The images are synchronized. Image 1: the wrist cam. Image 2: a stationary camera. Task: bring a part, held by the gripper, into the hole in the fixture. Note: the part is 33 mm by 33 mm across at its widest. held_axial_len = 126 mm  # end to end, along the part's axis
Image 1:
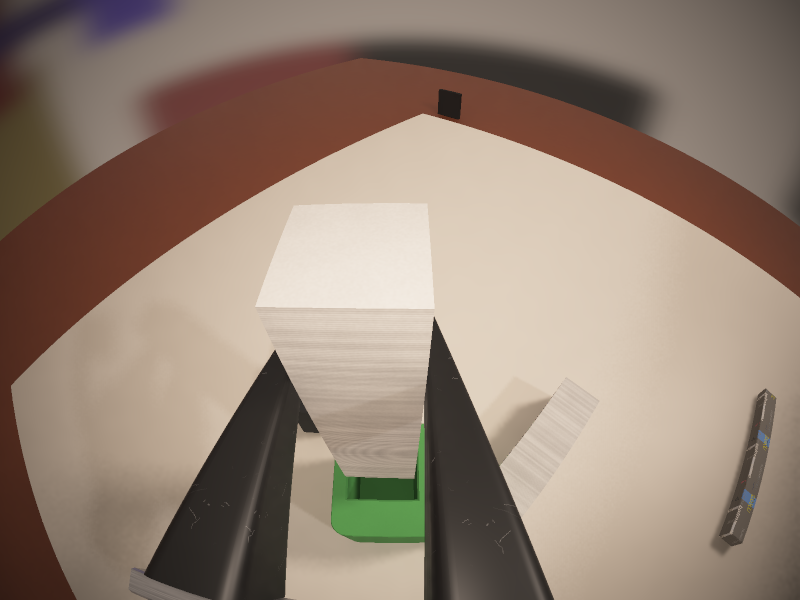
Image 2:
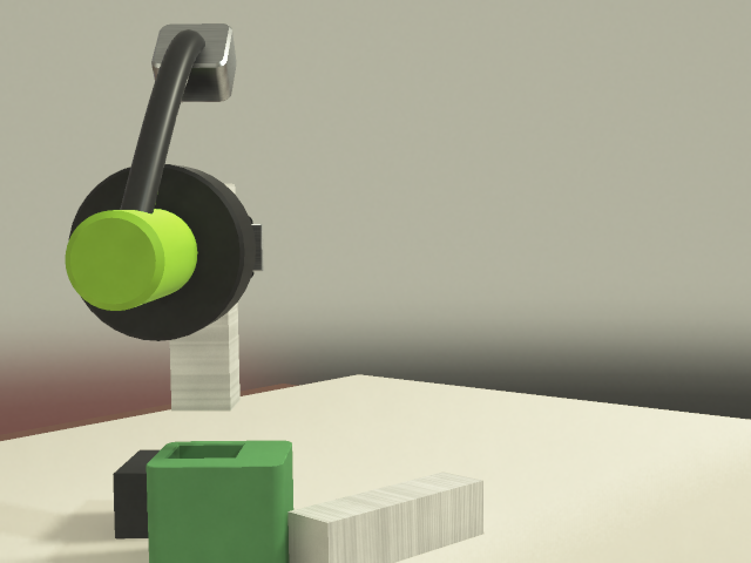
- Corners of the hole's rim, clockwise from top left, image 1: [350, 435], [416, 435], [417, 499], [346, 498]
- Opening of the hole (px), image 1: [382, 466]
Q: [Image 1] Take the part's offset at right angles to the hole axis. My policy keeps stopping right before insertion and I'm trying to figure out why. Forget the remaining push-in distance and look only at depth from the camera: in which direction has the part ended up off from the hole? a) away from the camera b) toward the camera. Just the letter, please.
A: a
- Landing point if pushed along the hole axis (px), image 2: [207, 448]
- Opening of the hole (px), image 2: [206, 450]
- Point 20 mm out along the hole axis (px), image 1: [380, 456]
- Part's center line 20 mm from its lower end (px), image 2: [205, 370]
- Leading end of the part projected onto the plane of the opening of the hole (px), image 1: [383, 459]
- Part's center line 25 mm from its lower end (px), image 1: [377, 428]
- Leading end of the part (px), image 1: [380, 446]
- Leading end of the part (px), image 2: [206, 405]
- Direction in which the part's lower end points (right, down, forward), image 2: [0.02, 1.00, 0.07]
